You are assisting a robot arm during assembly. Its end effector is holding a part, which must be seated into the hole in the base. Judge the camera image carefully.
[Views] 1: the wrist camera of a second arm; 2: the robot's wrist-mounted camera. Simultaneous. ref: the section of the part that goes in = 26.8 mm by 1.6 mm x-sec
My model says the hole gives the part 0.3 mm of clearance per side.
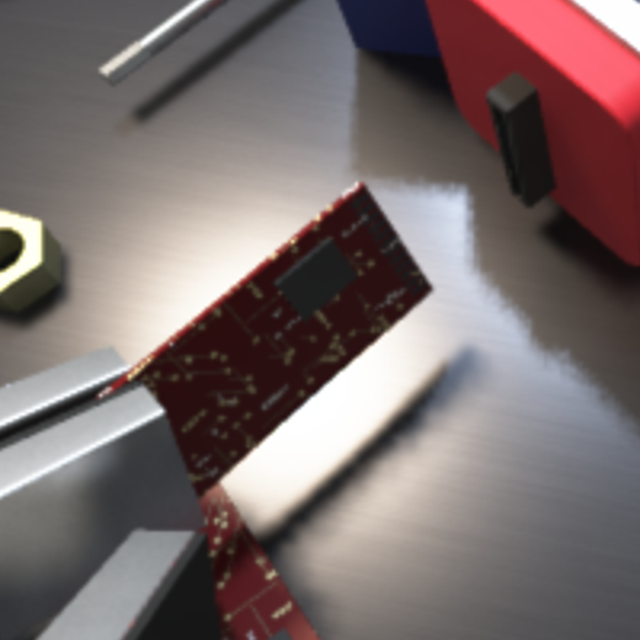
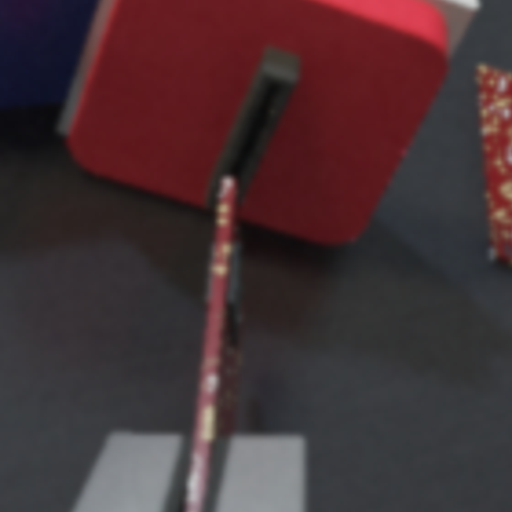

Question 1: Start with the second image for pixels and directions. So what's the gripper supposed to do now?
Tilt the part's back end 2.4° to the left, pivoting on its tip. Turn it 21.6° clockwise, as seen from its back end. Shift the part 1.0 mm away from the viewer. Then push it straight in.
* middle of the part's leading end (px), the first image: [399, 237]
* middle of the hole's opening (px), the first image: [508, 155]
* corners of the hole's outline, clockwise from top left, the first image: [492, 106], [501, 113], [522, 199], [514, 193]
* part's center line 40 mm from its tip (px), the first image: [212, 398]
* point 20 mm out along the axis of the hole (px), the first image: [422, 223]
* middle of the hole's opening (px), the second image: [249, 146]
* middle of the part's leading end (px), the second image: [234, 245]
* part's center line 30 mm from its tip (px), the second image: [220, 402]
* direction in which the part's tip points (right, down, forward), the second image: [-0.03, -0.62, 0.79]
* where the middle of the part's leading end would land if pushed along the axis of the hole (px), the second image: [250, 142]
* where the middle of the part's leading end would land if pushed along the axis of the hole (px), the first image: [507, 152]

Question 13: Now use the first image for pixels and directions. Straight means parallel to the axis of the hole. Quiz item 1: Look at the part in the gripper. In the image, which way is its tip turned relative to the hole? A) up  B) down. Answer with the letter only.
A

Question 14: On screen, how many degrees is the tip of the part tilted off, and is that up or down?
2.1°, up

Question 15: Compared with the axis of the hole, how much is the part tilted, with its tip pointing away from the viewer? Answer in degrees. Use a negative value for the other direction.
1.3
